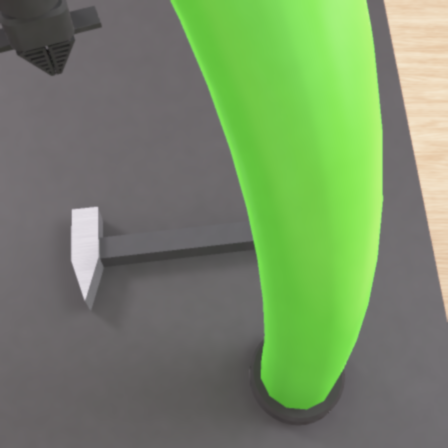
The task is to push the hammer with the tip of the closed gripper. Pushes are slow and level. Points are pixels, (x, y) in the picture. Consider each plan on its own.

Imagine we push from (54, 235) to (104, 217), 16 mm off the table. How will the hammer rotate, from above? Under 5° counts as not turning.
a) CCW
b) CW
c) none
b

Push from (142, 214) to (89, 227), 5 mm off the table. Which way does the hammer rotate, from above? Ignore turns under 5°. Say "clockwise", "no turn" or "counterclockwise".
counterclockwise

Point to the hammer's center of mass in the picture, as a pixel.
(100, 248)

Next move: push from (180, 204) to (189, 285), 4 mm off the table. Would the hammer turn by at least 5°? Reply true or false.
true

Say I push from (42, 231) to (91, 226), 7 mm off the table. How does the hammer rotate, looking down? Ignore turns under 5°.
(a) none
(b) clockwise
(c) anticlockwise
b

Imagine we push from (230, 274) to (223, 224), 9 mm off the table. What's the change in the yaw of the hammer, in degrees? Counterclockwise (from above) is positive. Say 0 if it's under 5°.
14

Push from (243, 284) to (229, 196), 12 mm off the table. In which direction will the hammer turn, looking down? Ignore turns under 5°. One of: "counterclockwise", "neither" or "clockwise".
counterclockwise

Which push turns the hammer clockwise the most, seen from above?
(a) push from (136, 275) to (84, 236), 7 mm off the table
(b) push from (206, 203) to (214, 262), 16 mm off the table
(b)

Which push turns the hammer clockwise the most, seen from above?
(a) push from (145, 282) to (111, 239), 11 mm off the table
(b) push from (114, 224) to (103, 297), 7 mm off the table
(b)
